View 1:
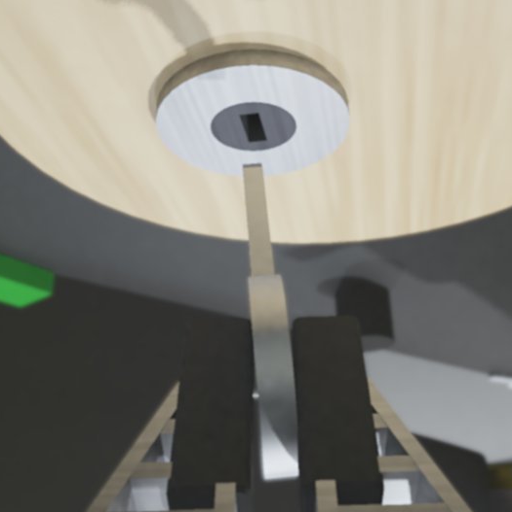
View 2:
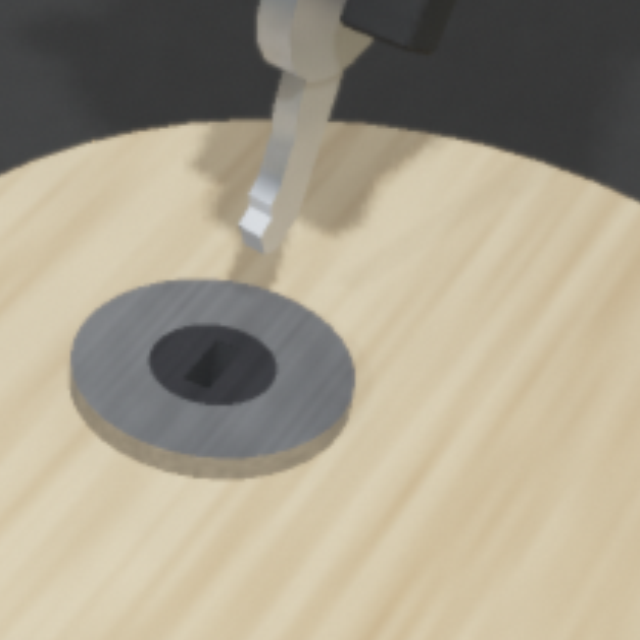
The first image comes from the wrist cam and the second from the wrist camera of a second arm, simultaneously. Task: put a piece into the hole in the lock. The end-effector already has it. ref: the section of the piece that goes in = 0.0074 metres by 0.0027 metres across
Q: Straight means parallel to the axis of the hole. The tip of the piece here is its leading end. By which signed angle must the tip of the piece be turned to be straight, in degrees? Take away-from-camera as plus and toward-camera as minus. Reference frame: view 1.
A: -10°

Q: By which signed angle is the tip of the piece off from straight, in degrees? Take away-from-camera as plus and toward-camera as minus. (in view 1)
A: +10°

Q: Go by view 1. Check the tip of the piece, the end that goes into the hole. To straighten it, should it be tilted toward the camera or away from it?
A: Toward the camera

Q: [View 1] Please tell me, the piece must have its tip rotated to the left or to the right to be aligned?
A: To the right.

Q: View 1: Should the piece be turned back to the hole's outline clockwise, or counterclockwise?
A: counterclockwise

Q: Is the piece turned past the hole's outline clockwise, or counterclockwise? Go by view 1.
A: clockwise

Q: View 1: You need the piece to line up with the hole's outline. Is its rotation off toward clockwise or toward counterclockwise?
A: It's off toward clockwise.

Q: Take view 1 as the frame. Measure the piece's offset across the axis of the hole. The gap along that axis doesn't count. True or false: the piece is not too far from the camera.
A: True
